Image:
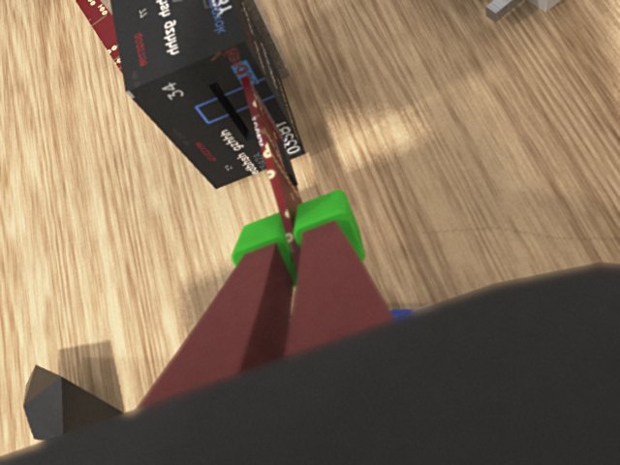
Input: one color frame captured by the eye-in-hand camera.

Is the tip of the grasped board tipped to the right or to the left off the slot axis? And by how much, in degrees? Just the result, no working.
0°

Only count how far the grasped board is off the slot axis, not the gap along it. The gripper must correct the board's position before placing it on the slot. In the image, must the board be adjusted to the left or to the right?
To the left
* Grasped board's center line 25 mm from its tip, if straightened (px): (289, 198)
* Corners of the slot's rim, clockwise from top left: (208, 85), (216, 81), (254, 138), (246, 141)
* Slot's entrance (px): (233, 114)
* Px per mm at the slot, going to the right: 4.3
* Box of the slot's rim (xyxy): [208, 81, 254, 141]
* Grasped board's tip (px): (262, 107)

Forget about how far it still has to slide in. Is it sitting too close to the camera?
Yes
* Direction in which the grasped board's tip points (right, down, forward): [-0.27, -0.86, 0.43]
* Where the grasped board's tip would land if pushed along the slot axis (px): (260, 100)
